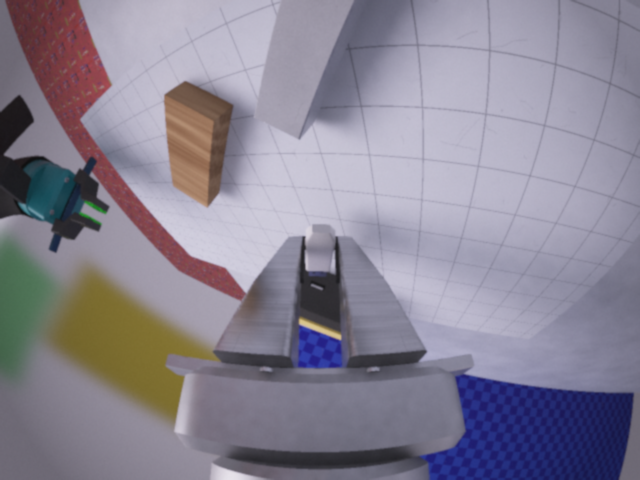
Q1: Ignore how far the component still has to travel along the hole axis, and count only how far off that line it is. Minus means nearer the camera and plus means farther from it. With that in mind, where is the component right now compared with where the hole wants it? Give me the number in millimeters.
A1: -4.6 mm

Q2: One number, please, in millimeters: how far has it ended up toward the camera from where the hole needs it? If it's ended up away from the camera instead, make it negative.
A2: +4.6 mm

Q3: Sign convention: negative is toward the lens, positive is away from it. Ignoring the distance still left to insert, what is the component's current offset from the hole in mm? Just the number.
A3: -4.6

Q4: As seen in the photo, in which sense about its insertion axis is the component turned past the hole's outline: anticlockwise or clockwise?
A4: anticlockwise

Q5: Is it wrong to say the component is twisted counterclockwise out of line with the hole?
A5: No

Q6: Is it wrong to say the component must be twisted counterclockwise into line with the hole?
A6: Yes
